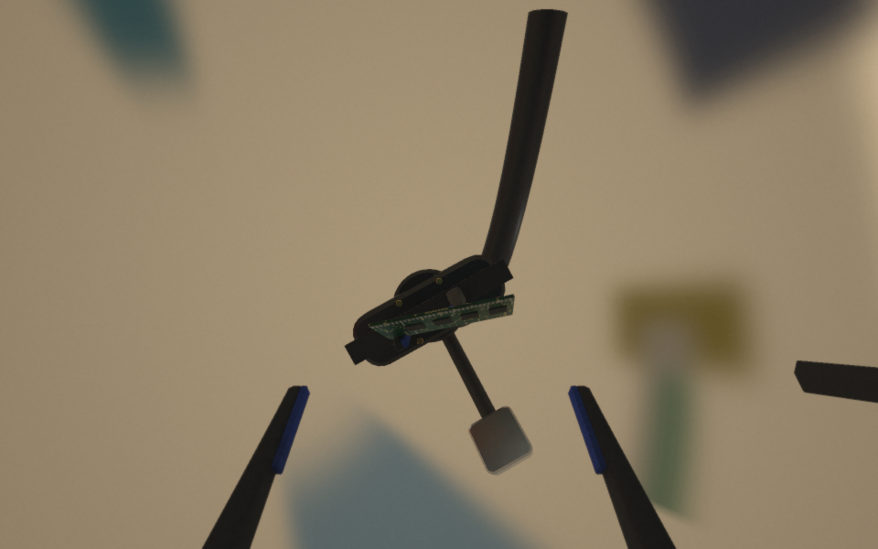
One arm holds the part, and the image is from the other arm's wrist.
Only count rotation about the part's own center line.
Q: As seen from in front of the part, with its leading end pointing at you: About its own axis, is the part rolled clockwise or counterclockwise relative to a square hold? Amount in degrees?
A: 18° clockwise
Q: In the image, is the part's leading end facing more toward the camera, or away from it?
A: Toward
